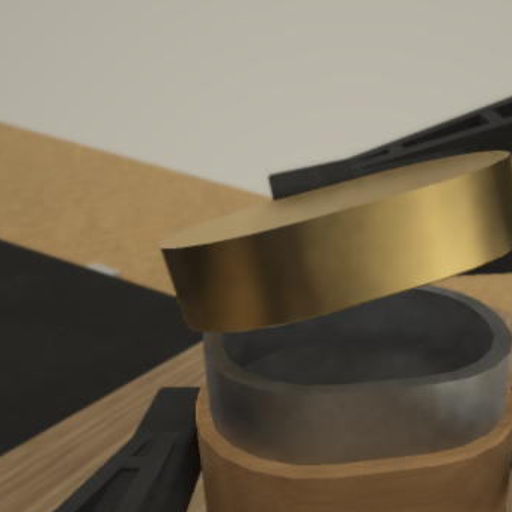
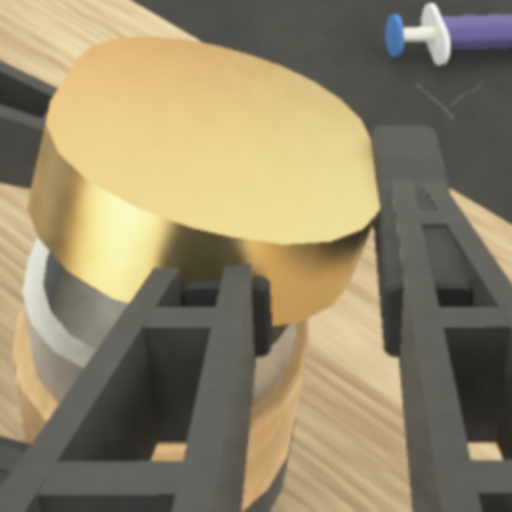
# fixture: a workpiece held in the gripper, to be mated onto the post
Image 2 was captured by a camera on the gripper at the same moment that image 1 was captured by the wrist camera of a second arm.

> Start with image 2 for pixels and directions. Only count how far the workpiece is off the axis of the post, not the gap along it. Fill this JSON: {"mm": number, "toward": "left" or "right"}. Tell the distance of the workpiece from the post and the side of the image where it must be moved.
{"mm": 3.8, "toward": "left"}

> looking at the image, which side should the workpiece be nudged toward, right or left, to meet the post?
left

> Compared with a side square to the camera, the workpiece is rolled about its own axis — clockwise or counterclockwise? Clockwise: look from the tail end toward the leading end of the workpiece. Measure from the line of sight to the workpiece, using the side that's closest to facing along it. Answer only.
Counterclockwise

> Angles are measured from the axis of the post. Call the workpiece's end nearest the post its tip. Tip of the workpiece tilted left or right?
Left

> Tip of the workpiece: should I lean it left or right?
Right.

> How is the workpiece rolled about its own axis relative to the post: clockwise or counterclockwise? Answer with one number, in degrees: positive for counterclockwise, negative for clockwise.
0

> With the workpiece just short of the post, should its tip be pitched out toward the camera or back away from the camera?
Back away from the camera

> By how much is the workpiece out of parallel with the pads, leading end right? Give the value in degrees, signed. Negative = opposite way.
-18

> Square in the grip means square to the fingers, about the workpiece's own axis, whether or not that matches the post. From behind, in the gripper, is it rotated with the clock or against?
against
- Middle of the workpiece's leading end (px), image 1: (352, 271)
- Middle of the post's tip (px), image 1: (357, 328)
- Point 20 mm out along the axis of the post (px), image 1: (358, 213)
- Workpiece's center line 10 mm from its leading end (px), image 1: (337, 213)
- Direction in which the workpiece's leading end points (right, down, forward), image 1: [0.24, 0.93, 0.29]
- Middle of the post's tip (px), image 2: (174, 236)
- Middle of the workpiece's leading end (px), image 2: (202, 195)
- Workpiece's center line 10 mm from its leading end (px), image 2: (220, 138)
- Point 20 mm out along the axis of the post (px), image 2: (178, 137)
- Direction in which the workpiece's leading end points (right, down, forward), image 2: [-0.32, 0.88, 0.34]
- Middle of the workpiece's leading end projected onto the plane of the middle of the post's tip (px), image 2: (199, 237)
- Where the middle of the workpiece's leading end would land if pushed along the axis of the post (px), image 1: (352, 319)
